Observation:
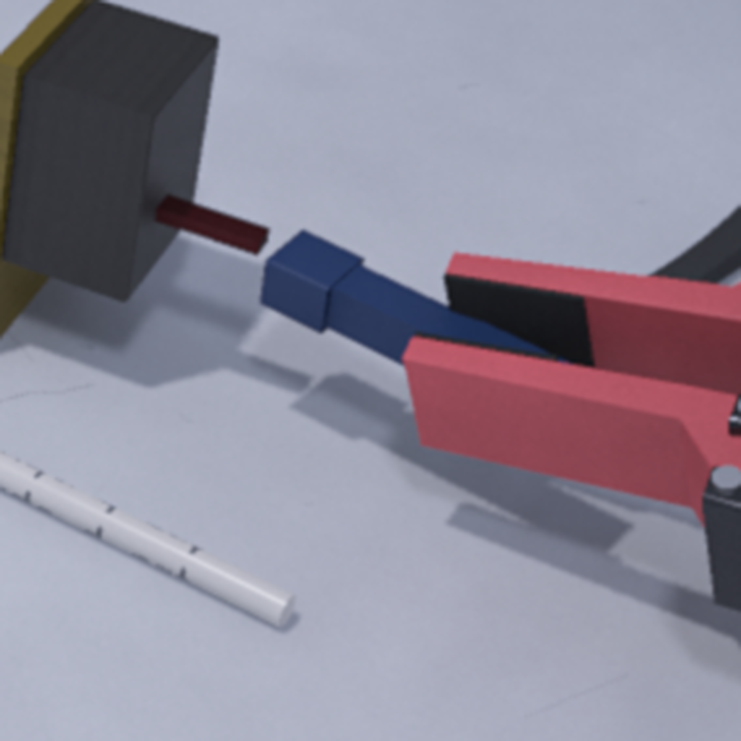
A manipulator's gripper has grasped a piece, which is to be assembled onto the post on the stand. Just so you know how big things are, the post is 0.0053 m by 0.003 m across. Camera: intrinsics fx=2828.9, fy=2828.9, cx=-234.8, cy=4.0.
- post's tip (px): (264, 242)
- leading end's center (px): (280, 265)
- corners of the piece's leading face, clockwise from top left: (264, 259), (303, 226), (296, 272), (258, 305)
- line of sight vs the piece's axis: 68.4°
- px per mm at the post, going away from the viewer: 1.2
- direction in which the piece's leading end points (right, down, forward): [-0.75, -0.36, 0.55]
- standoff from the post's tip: 3.2 mm
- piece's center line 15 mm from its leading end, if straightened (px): (362, 293)
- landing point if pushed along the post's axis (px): (263, 260)

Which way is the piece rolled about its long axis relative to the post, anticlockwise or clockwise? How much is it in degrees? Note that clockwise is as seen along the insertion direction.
3.0° anticlockwise

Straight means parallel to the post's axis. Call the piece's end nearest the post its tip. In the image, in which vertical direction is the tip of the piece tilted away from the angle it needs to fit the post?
Up

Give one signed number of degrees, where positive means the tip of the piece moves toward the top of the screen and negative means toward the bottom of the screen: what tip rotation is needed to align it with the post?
-6.6

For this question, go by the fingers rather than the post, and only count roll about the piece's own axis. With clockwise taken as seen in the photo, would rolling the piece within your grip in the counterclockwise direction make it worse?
No

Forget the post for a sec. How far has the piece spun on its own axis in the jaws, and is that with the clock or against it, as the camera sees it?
12.1 degrees with the clock

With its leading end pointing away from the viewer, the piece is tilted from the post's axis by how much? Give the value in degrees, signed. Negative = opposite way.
10.2

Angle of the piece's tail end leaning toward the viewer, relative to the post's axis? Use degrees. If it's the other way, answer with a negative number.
10.2
